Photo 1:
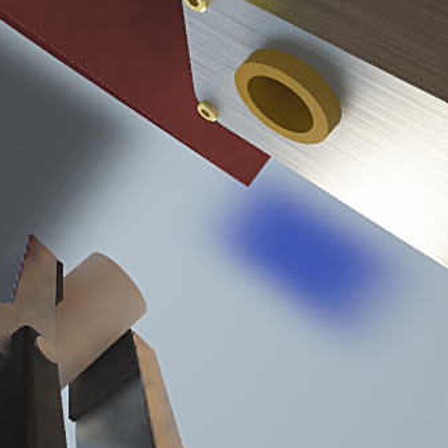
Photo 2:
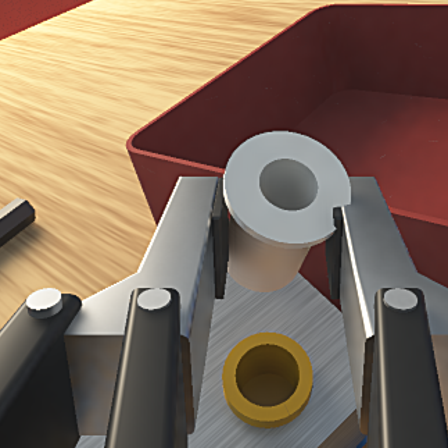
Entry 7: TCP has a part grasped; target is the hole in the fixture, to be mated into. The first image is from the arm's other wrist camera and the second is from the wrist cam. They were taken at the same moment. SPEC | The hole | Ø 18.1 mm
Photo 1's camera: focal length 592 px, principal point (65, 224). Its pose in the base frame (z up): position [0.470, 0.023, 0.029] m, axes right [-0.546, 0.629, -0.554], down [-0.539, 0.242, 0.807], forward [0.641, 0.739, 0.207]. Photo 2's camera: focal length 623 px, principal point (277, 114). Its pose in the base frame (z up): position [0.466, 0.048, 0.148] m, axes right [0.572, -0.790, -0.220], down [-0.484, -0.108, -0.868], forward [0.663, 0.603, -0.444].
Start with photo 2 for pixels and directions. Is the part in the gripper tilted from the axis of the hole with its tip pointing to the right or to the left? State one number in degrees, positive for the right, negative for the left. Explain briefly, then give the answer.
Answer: Tip at (261, 253)
20 mm back along its center line: (278, 209)
If it were straight, that would be at (260, 193)
The difference has a component of 18.1 px to the right
At about 4.99 px/mm, that's 18.1 / 4.99 = 3.6 mm
Its tail end leans asin(3.6 / 20) = 10° that way, so its tip points to the left
So: -10

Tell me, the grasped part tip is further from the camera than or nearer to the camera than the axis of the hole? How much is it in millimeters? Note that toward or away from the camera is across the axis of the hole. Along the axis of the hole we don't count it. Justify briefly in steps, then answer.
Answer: Photo 2: tip at (261, 253), hole at (267, 374)
Photo 1: tip at (118, 283), hole at (279, 105)
Let g be the gap along the axis, d the offset away from photo 2's camera, and s the offset to the right in photo 2
s ≈ -0.7 mm
In photo 2 it looks 24.8 mm out along the axis: 0.44 g + 0.9 d = 24.8
In photo 1 it looks 50.1 mm out along the axis: 0.9 g + 0.42 d - 0.16 s = 50.1
Solving: g = 55.3 mm, d = 0.5 mm
So: 0.5 mm further

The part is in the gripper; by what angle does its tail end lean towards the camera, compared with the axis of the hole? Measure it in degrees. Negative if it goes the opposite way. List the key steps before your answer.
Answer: Tip at (261, 253)
20 mm back along its center line: (278, 209)
If it were straight, that would be at (260, 193)
The difference has a component of 14.1 px nearer to the camera
At about 3.85 px/mm, that's 14.1 / 3.85 = 3.7 mm
Its tail end leans asin(3.7 / 20) = 11° that way, so its tip points further from the camera
So: 11
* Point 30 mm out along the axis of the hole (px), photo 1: (193, 199)
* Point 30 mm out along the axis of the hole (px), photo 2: (266, 317)
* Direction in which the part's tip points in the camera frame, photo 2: [-0.19, 0.61, 0.77]
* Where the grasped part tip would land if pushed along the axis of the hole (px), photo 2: (265, 371)
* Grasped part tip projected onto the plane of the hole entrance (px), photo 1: (279, 107)

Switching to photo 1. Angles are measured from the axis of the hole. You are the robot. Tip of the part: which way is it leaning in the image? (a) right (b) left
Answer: a

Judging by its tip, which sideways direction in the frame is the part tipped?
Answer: Right
